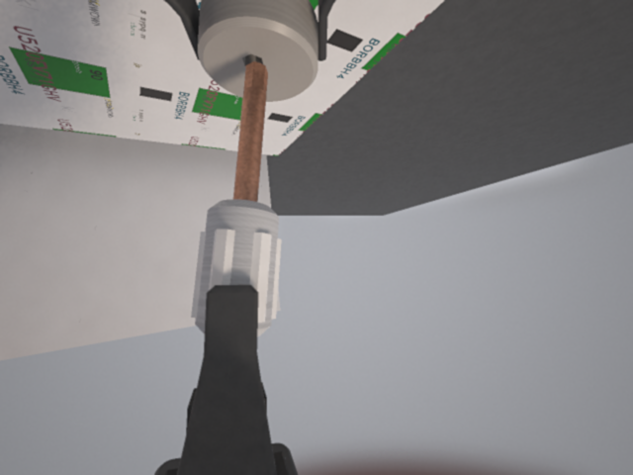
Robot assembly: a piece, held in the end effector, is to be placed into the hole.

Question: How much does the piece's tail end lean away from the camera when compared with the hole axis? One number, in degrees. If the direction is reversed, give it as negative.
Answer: -1
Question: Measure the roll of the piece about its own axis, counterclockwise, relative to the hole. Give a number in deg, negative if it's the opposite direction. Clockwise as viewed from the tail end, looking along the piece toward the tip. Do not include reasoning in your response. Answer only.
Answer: 5
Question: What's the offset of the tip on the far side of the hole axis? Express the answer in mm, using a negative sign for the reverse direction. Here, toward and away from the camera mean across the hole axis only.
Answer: -4
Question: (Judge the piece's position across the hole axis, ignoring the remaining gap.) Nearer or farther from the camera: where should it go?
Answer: farther
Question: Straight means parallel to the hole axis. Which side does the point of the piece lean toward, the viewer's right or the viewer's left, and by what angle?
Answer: The viewer's right, 3°
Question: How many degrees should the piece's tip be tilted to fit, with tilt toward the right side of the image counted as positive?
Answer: -3°
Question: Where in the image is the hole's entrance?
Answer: (253, 62)
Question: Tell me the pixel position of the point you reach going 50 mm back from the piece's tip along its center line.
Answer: (245, 204)
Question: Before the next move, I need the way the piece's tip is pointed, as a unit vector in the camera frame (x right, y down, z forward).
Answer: [0.05, -0.99, 0.15]
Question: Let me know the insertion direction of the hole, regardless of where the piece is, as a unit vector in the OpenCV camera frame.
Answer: [0.00, -0.99, 0.12]
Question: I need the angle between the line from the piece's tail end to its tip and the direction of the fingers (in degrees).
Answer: 3°
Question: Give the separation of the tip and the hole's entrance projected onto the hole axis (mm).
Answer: 5 mm
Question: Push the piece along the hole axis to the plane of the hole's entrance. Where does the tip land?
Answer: (257, 55)
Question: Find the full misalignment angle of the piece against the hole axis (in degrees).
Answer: 3°
